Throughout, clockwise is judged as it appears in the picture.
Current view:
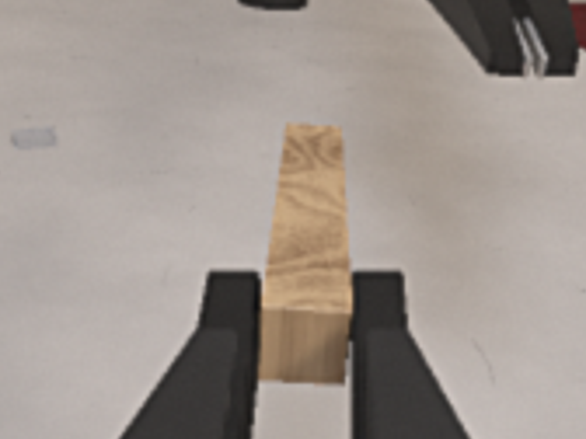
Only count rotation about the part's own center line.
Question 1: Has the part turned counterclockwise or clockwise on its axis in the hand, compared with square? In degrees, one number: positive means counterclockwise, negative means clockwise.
-5
